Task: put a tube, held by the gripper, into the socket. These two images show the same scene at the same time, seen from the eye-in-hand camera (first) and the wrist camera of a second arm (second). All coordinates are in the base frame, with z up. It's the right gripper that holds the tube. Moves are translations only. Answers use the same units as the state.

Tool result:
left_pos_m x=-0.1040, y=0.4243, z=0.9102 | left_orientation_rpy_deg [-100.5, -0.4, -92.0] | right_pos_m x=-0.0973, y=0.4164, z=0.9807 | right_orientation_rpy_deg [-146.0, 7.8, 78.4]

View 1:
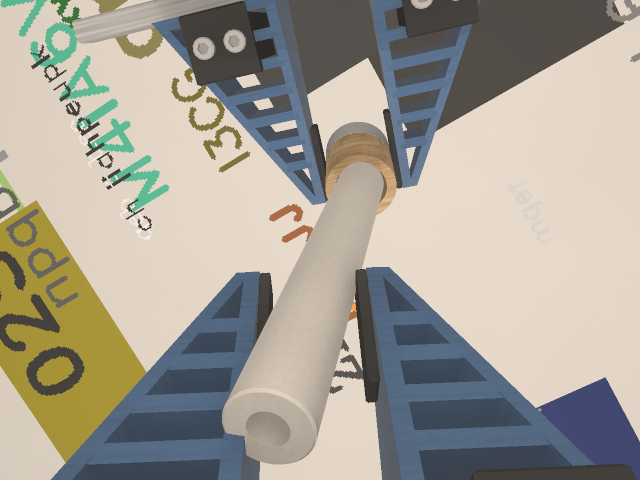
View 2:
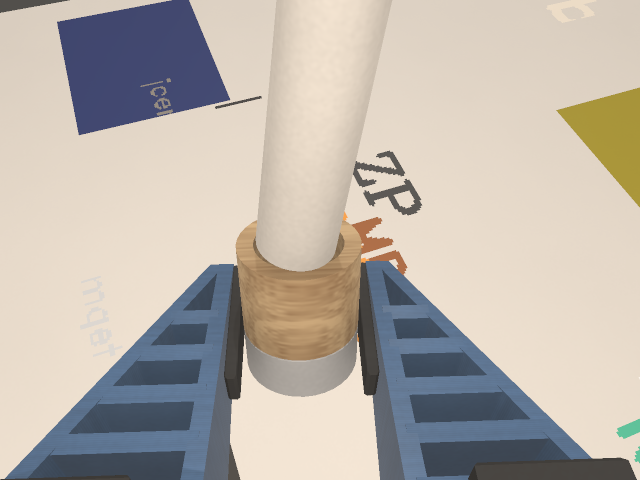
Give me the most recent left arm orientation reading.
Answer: [-100.5, -0.4, -92.0]
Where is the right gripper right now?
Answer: x=-0.0973, y=0.4164, z=0.9807
